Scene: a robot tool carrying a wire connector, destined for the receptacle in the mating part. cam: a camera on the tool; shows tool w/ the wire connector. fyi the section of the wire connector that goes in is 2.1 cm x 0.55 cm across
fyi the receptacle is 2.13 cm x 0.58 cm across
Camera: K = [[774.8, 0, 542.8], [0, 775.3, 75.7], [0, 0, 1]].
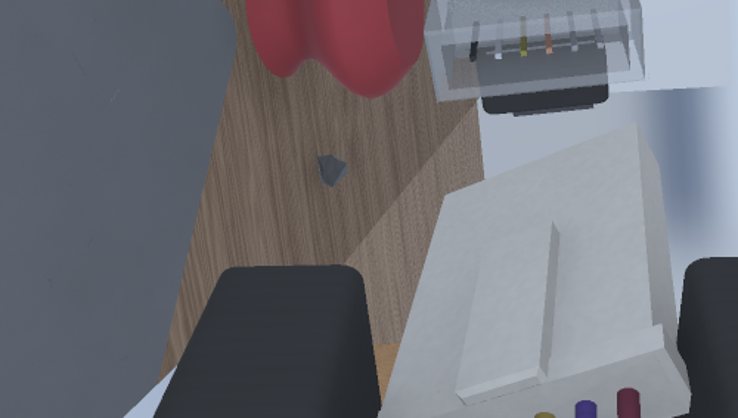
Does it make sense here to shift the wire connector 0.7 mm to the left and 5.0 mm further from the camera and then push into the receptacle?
Not yet. That move goes the wrong way. Swing the wire connector's tail end 5° to the right, pivoting on its leading end. Twist it 21° clockwise, as seen from its tail end. Move the wire connector 0.7 mm to the left and 5.0 mm nearer to the camera. Then push it straight in.

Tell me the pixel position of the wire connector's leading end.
(549, 179)

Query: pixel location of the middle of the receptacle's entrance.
(536, 58)

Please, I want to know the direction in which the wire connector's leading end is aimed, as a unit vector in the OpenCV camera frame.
[0.07, -0.46, 0.89]

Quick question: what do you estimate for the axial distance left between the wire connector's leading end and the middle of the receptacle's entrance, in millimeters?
16.6 mm

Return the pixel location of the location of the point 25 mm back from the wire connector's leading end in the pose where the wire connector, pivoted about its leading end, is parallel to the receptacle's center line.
(563, 388)

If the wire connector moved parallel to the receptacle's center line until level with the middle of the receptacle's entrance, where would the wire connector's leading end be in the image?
(544, 95)
